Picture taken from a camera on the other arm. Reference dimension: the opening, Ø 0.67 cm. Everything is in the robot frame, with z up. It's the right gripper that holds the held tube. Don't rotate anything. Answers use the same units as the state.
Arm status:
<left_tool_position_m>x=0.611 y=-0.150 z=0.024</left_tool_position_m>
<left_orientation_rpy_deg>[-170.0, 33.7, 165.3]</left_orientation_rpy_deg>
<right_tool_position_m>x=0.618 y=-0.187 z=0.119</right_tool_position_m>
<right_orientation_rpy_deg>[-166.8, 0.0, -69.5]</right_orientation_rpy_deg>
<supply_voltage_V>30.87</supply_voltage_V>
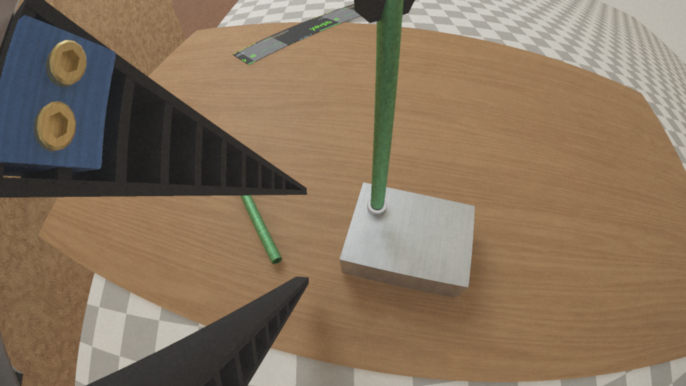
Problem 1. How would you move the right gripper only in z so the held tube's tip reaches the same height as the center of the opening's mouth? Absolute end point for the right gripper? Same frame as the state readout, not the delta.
x=0.618 y=-0.187 z=0.111
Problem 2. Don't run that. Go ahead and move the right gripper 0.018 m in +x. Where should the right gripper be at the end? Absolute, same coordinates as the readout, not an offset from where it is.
x=0.636 y=-0.187 z=0.119
